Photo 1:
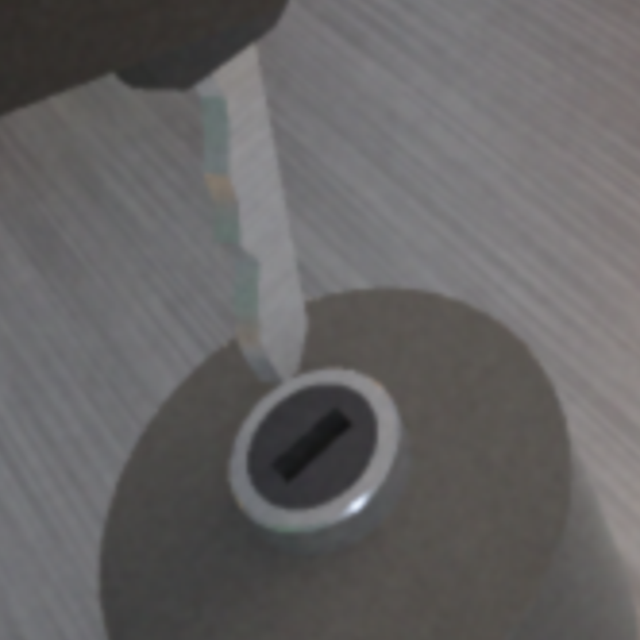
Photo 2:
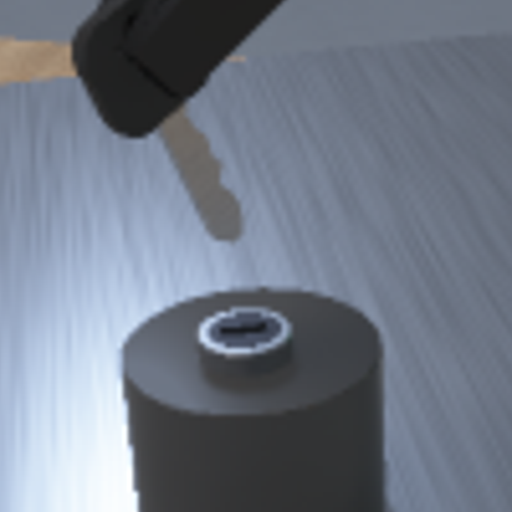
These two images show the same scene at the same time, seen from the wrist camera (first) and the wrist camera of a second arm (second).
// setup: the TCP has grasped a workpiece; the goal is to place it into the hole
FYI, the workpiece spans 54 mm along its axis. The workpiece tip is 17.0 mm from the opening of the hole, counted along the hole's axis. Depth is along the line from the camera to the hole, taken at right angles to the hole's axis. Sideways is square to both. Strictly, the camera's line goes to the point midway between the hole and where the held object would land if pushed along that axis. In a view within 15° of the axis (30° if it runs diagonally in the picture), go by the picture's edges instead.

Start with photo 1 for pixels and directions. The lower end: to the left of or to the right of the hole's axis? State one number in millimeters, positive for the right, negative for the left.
0.8

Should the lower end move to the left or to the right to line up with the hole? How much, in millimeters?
left, 0.8 mm

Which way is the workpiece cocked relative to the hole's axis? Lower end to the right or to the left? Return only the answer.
left

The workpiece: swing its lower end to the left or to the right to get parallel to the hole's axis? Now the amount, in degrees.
right, 16.9°

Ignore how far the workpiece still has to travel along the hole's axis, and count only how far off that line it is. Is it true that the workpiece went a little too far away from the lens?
No

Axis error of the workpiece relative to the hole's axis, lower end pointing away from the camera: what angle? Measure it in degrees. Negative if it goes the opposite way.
-15.7

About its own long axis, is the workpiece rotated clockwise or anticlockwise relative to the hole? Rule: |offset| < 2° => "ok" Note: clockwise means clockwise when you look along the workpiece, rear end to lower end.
anticlockwise
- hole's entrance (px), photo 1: (312, 444)
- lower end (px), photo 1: (279, 375)
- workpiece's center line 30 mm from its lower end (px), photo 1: (219, 67)
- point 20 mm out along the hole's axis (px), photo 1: (240, 328)
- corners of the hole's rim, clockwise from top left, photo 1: (270, 465), (335, 405), (354, 424), (287, 484)
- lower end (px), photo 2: (234, 236)
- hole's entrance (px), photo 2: (244, 330)
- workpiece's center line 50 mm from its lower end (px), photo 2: (127, 21)
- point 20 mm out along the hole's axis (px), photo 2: (237, 231)
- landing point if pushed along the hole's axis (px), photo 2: (240, 318)
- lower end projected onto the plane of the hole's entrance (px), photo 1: (338, 472)
